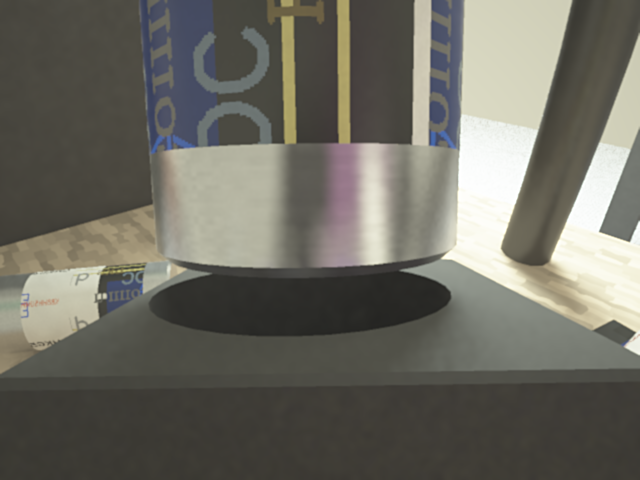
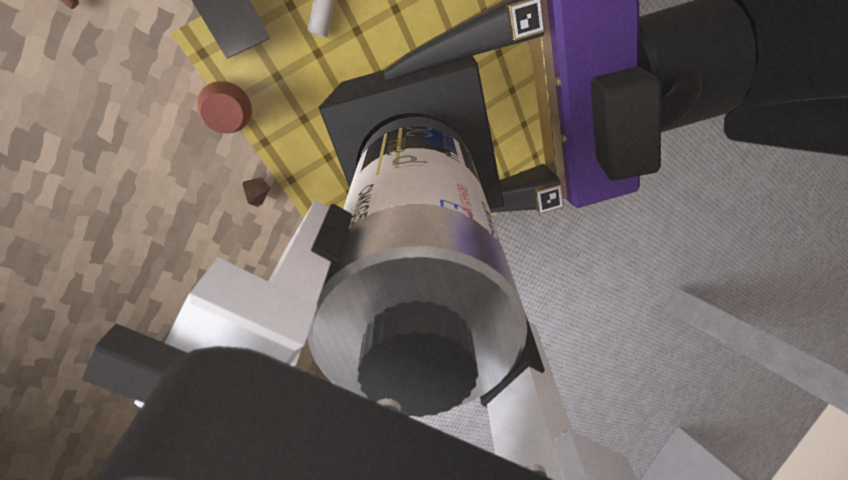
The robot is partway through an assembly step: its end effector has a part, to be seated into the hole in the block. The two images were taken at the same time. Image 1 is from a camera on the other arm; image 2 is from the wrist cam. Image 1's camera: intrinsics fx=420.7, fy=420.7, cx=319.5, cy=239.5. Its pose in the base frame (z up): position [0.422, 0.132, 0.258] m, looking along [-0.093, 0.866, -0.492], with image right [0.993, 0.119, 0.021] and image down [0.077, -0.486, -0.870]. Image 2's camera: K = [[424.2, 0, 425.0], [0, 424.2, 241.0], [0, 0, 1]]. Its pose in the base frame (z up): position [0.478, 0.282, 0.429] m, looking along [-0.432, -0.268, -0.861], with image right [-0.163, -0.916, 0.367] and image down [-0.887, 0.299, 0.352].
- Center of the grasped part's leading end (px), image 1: [308, 248]
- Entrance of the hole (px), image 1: [302, 288]
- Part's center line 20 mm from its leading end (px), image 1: [306, 156]
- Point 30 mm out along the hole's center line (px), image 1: [299, 156]
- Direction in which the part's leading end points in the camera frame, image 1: [0.01, 0.99, 0.14]
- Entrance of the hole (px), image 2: [413, 170]
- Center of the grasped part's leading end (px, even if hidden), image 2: [416, 173]
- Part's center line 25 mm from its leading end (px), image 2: [416, 191]
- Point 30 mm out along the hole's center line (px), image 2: [411, 192]
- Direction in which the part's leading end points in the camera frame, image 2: [-0.02, -0.50, 0.86]
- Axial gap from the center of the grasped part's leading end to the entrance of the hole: 9.7 mm
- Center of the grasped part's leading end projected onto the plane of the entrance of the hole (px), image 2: [416, 166]
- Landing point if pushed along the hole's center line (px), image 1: [309, 290]

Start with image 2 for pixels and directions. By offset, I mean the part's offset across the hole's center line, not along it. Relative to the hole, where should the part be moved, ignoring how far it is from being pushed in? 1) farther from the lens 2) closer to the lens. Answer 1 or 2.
1

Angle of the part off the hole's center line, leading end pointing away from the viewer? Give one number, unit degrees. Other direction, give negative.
1

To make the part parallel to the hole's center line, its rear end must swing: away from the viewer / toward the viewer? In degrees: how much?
1 deg away

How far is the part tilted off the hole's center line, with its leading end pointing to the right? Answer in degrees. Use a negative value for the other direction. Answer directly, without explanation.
-1

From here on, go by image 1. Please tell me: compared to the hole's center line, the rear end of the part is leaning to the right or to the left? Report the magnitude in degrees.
0 deg
